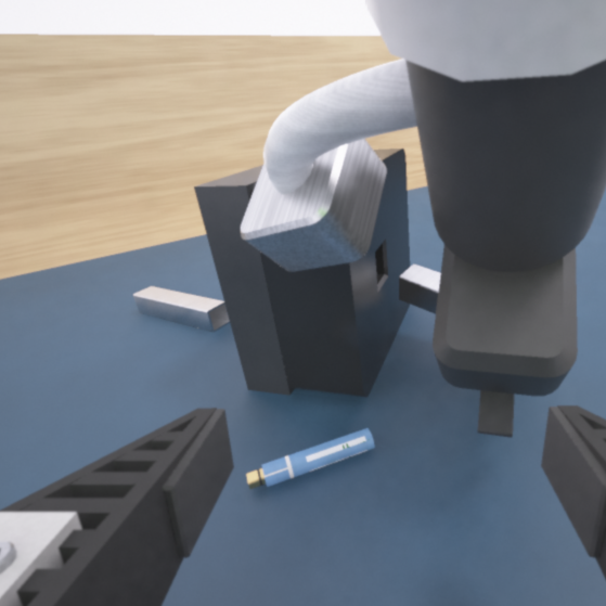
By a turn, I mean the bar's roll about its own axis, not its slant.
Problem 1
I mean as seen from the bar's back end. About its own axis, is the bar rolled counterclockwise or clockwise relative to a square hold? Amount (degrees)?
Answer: 30° clockwise
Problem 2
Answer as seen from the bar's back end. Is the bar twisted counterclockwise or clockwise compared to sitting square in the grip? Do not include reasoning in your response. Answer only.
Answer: Clockwise
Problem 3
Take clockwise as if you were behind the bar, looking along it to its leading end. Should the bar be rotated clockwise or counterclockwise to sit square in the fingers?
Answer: Counterclockwise
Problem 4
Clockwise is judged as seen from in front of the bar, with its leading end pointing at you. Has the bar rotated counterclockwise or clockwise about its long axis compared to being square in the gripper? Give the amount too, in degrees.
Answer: 30° counterclockwise
